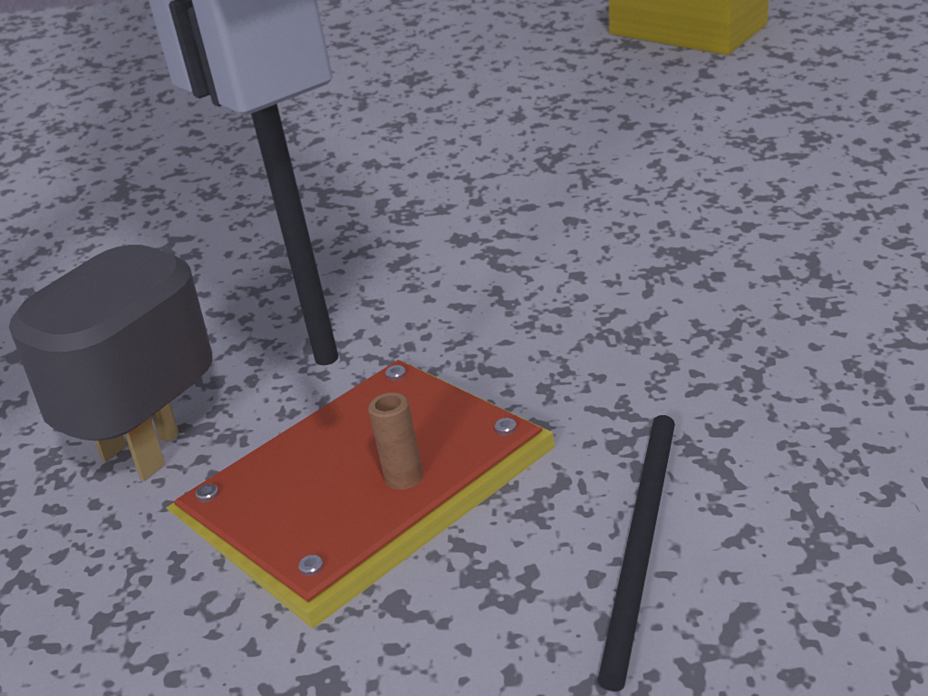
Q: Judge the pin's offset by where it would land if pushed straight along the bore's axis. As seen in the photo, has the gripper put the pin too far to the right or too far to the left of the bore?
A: It has put it too far to the left.
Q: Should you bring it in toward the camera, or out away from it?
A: In toward the camera
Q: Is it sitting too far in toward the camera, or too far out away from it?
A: Too far out away from it
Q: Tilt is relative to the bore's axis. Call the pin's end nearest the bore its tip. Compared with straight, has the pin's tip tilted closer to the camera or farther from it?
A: Farther from the camera.
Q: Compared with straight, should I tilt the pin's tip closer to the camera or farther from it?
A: Closer to the camera.
